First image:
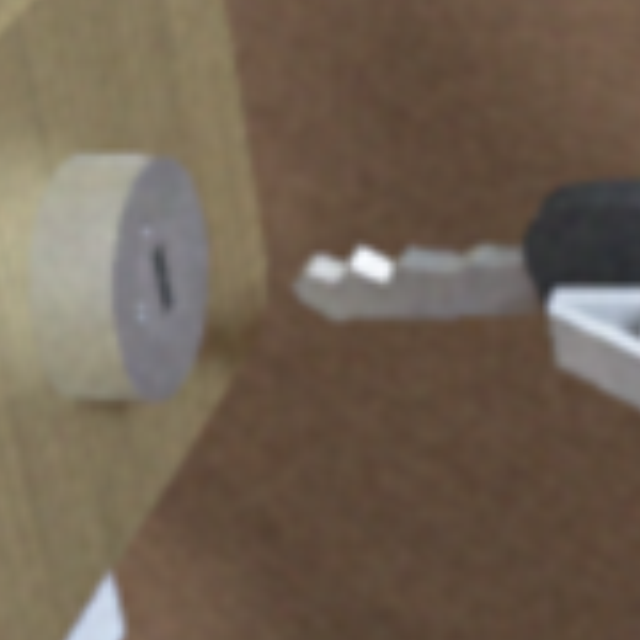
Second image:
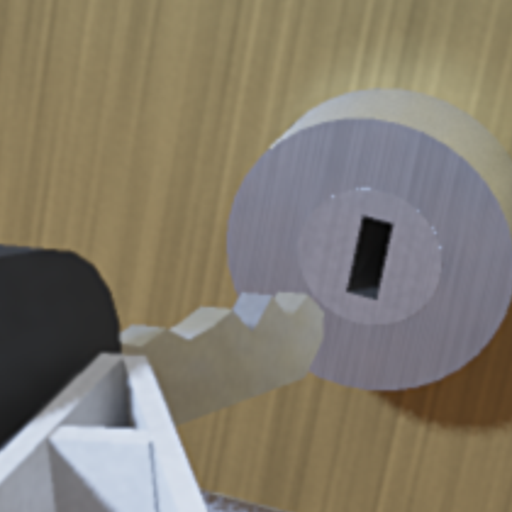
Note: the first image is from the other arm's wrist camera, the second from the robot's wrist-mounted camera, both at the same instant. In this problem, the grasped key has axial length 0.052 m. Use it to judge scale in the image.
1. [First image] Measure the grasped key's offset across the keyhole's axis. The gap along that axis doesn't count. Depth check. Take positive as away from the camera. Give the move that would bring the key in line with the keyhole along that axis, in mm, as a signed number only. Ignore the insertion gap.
+1

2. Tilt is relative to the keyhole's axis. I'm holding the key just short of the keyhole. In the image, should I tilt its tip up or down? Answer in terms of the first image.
Up

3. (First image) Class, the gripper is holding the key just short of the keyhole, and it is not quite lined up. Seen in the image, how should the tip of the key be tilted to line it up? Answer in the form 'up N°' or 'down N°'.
up 3.1°

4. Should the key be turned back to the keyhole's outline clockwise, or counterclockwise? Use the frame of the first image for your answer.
clockwise

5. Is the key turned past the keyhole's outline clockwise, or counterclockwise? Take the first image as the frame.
counterclockwise

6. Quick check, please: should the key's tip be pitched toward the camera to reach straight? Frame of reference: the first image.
Yes

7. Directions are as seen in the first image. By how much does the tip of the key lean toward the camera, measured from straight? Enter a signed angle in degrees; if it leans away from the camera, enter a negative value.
-17.9°
